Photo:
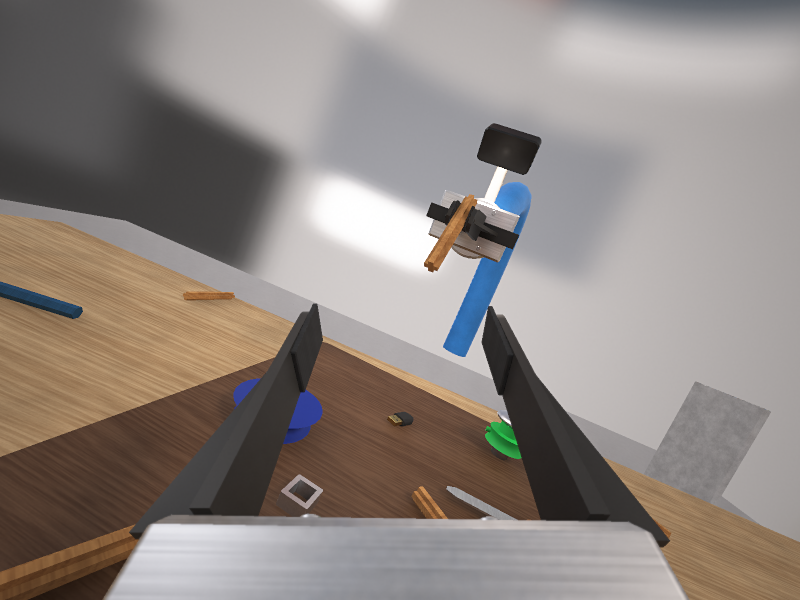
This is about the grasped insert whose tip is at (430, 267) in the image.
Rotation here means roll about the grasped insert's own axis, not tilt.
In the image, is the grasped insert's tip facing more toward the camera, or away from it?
toward
